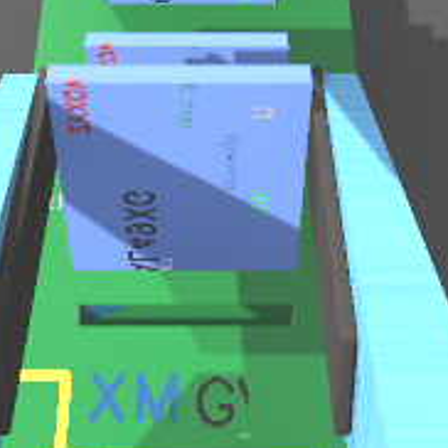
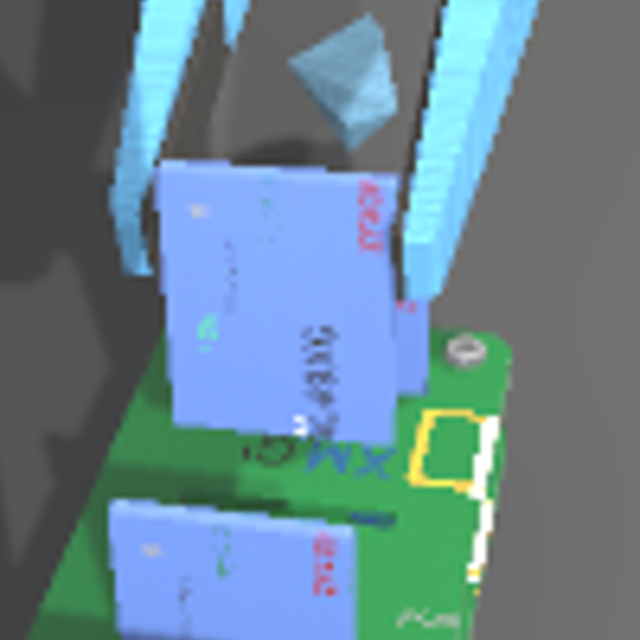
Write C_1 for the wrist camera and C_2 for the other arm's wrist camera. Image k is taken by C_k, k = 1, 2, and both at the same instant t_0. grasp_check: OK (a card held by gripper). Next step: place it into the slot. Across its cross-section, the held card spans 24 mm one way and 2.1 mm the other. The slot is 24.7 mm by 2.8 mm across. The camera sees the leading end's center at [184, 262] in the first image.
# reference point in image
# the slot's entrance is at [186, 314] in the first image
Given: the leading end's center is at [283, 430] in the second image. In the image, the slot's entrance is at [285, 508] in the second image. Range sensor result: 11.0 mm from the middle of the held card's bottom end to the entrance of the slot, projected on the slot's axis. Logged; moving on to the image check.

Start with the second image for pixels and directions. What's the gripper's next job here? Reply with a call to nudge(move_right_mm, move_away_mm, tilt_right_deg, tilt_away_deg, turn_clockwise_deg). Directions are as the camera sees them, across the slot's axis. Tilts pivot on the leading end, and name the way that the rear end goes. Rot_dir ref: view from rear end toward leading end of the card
nudge(0.0, 0.0, 0, 0, 0)

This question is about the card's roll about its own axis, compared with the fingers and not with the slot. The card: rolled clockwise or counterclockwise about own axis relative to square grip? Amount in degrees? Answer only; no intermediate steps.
0°

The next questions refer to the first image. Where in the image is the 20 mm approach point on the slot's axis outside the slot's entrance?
[183, 216]

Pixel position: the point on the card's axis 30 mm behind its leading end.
[179, 86]

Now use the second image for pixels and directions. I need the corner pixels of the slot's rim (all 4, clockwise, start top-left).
[182, 488], [397, 512], [393, 528], [176, 504]

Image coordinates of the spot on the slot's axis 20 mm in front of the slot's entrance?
[281, 363]

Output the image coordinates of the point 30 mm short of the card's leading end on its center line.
[276, 189]

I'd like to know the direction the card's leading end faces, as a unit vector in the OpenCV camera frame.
[0.08, 0.77, 0.63]

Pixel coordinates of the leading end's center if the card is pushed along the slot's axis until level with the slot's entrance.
[285, 508]

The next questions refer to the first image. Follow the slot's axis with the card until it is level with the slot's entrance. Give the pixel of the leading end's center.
[186, 314]
